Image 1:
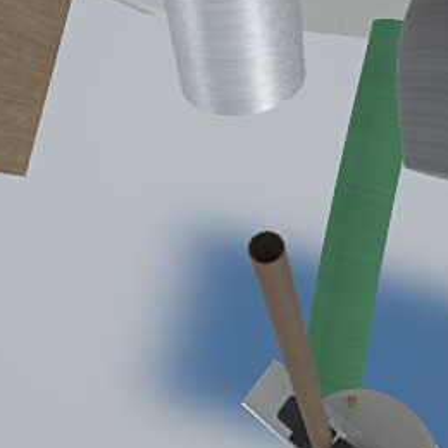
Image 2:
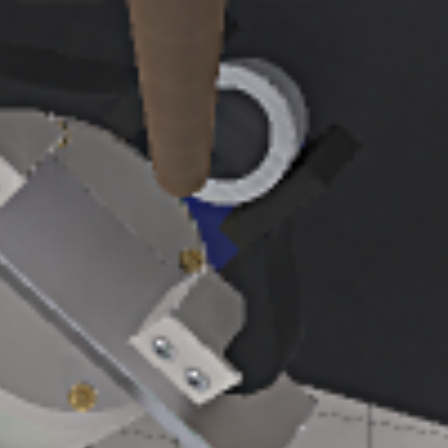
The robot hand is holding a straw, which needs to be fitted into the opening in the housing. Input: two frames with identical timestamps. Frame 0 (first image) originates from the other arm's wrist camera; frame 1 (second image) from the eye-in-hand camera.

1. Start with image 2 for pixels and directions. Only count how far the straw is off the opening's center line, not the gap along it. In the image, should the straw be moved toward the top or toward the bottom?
Top

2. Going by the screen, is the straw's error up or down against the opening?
The error is down on the screen.

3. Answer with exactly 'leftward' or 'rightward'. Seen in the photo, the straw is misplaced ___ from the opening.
leftward

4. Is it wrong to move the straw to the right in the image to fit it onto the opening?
No

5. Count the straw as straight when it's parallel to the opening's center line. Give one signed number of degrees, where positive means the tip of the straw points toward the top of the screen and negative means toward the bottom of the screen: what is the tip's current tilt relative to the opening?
-12

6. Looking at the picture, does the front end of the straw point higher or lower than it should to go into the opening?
lower

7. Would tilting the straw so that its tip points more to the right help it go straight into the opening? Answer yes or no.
yes
